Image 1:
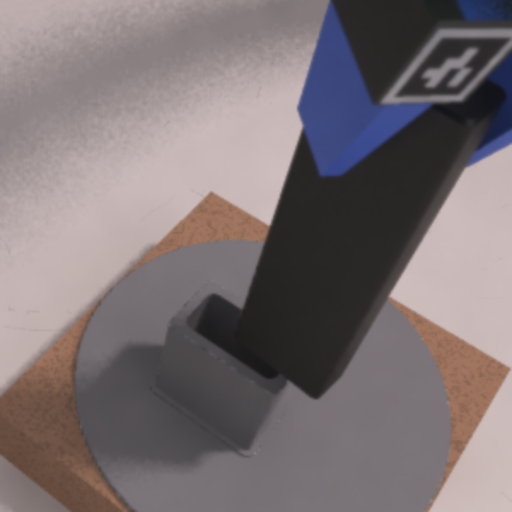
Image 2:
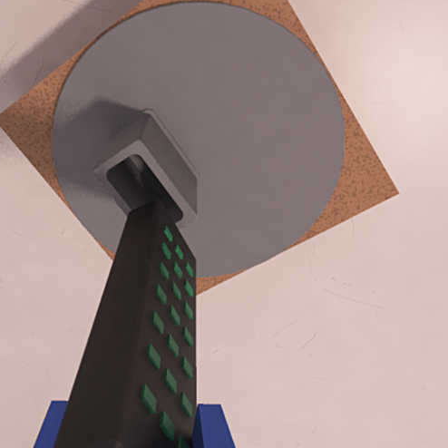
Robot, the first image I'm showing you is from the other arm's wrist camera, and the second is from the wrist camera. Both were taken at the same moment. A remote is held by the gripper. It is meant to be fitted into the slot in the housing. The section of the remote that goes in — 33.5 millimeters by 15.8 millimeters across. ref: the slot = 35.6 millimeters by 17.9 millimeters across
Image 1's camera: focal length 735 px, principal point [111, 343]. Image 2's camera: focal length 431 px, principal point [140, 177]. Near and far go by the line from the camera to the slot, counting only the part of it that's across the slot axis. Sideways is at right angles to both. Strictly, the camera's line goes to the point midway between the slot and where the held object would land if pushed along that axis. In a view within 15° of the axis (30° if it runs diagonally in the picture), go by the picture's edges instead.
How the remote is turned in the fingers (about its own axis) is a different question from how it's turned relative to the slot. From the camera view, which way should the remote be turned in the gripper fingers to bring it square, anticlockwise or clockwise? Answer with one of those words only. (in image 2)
clockwise
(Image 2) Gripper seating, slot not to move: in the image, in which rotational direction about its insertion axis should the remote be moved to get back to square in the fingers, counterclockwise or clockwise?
Clockwise
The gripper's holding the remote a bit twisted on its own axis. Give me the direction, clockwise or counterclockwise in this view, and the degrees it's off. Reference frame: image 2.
Counterclockwise, 31°
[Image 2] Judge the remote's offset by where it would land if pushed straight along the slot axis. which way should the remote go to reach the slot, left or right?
left
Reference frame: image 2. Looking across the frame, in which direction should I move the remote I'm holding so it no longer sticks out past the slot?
To the left.
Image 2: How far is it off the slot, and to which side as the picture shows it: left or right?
10.4 mm to the right
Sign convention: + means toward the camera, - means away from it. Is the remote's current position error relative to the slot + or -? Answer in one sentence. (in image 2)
The error is -.
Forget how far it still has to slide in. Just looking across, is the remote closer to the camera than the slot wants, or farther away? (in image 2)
farther away
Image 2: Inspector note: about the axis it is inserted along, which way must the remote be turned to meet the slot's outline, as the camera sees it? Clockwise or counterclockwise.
counterclockwise
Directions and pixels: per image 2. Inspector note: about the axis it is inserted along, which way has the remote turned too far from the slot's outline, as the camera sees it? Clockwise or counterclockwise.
clockwise
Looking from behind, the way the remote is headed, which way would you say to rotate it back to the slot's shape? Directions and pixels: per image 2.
Counterclockwise.
